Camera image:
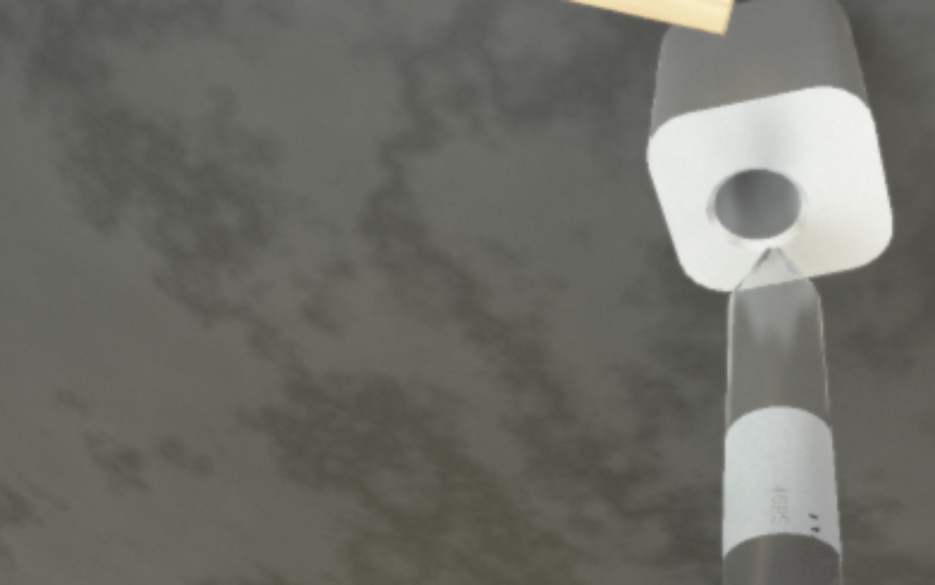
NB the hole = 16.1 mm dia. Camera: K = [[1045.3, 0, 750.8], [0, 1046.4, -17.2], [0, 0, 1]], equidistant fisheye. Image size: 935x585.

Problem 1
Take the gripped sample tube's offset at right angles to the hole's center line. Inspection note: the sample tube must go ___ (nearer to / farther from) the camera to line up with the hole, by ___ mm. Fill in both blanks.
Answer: Nearer to, 1.9 mm
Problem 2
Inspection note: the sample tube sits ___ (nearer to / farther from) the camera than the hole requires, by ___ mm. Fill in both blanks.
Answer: Farther from, 1.9 mm
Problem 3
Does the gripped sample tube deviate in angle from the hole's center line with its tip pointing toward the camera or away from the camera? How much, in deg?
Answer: 0°
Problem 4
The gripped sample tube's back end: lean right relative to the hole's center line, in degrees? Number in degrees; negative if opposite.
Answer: -1
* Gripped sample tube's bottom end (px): [773, 255]
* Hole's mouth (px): [757, 209]
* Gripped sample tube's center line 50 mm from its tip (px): [779, 474]
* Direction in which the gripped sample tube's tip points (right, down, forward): [0.00, -0.40, 0.92]
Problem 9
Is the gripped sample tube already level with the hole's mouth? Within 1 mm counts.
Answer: No
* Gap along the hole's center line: 11.4 mm
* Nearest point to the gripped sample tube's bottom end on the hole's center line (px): [759, 247]
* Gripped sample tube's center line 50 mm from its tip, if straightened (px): [786, 472]
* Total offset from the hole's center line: 3.0 mm
